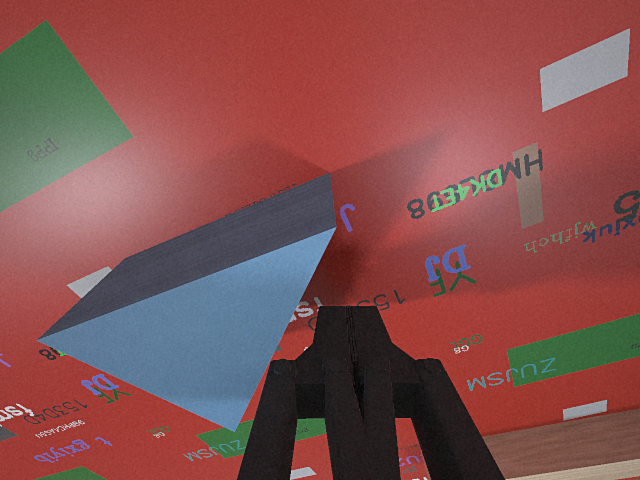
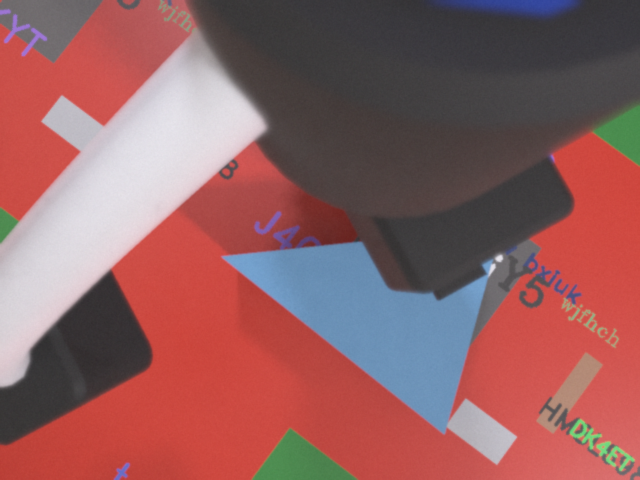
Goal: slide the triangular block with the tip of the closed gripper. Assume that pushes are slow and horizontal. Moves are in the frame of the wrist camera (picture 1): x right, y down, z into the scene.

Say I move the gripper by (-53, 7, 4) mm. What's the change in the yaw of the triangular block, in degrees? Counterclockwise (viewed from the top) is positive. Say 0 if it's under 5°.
-44

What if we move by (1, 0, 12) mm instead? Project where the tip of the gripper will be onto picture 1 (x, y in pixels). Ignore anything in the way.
(346, 314)

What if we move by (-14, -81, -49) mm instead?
(302, 2)

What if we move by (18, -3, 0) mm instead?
(394, 313)
